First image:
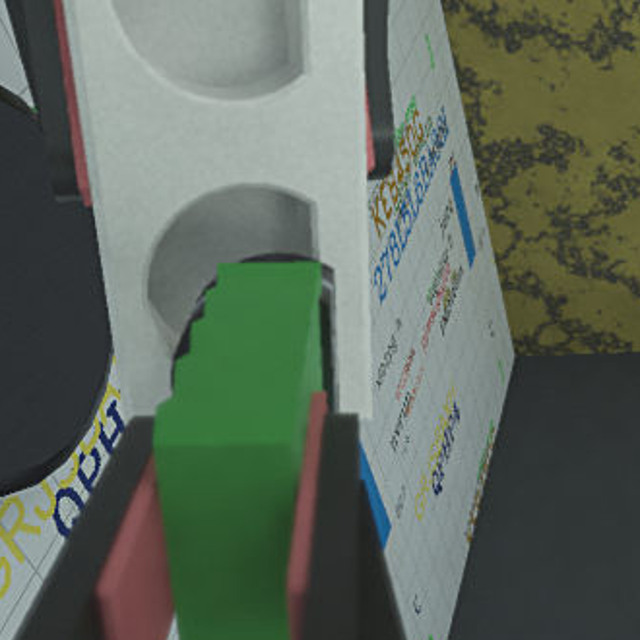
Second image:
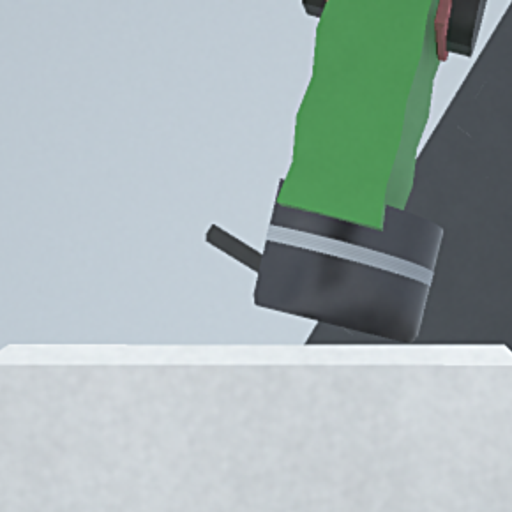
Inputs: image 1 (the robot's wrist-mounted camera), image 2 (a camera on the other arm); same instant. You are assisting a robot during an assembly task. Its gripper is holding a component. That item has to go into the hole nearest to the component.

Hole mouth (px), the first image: [253, 292]
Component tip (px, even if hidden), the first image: [284, 340]
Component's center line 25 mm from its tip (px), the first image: [266, 426]
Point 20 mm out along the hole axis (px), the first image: [279, 348]
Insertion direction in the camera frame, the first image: [-0.27, -0.45, 0.85]
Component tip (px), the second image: [321, 321]
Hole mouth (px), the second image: [340, 346]
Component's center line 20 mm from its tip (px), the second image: [359, 162]
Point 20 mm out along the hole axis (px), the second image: [339, 173]
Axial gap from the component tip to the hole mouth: 3.0 mm
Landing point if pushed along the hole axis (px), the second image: [321, 346]
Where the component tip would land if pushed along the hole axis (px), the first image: [280, 332]
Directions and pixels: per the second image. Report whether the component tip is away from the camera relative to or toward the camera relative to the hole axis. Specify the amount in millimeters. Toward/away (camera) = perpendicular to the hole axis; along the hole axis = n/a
6.1 mm away
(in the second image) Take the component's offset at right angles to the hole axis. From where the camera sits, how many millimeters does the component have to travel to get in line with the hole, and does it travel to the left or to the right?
2.3 mm, to the right
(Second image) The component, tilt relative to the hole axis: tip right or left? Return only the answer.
Left
